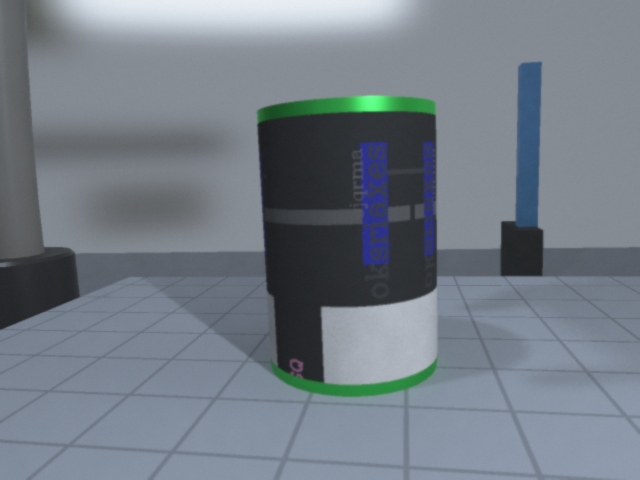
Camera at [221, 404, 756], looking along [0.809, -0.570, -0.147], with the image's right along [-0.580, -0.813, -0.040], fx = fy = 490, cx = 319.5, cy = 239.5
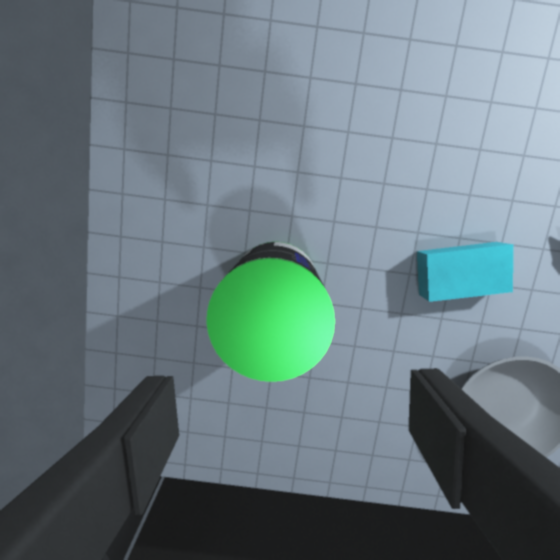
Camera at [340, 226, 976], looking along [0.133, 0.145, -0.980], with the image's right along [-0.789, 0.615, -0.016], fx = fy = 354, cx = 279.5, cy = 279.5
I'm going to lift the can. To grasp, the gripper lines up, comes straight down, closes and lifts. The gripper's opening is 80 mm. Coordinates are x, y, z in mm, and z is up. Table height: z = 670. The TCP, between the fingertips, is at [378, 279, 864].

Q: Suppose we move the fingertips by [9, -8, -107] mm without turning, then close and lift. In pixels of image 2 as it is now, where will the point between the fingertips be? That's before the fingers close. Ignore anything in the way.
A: [270, 312]

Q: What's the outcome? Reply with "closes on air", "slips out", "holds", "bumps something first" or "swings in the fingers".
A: holds

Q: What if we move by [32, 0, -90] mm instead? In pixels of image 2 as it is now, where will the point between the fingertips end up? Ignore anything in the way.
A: [247, 352]

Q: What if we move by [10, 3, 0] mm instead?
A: [274, 425]

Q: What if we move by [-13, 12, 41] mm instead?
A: [371, 502]

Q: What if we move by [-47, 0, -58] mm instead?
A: [366, 285]
